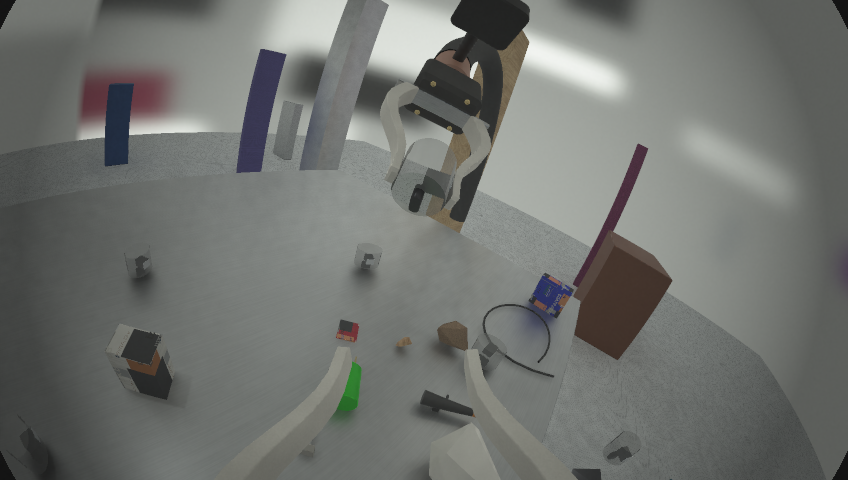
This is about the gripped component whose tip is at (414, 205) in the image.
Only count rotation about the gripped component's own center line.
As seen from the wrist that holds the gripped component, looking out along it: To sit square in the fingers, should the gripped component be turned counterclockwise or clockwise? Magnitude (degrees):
counterclockwise, 14 deg
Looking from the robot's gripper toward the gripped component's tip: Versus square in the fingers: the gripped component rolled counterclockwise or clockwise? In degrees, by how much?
clockwise, 14 deg
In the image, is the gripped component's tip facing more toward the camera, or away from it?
toward
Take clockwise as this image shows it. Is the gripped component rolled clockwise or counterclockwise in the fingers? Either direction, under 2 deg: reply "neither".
counterclockwise
